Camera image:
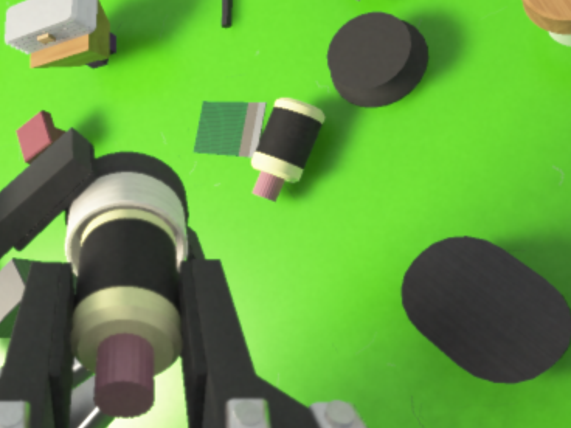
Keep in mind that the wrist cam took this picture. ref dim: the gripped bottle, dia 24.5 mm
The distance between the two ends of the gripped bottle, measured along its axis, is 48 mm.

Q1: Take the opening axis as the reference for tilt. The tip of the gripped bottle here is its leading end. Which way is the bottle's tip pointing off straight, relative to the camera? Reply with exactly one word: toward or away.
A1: toward
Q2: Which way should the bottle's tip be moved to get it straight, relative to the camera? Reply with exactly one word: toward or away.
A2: away
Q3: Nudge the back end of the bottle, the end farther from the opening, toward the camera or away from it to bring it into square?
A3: Toward the camera
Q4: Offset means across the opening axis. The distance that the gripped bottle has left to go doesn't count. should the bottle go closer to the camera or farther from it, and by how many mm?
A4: farther from the camera, 6 mm
